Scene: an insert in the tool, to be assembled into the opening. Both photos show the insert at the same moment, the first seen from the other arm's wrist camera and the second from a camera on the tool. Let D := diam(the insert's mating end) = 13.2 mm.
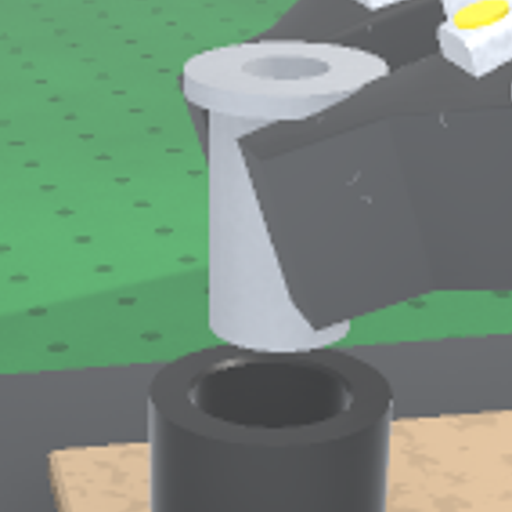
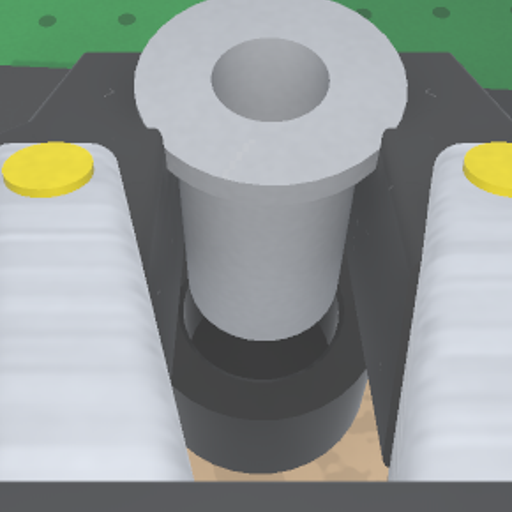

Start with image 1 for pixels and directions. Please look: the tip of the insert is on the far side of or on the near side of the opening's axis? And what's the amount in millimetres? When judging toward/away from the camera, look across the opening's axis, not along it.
0 mm
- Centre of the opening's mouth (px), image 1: (270, 390)
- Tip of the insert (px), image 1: (279, 322)
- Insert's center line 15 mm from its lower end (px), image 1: (283, 167)
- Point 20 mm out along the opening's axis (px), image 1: (275, 188)
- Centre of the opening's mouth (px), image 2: (261, 305)
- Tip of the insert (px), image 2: (263, 274)
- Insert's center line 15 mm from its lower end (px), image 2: (267, 166)
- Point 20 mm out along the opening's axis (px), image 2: (266, 174)
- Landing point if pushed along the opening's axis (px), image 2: (261, 312)
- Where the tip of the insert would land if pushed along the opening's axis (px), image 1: (277, 389)
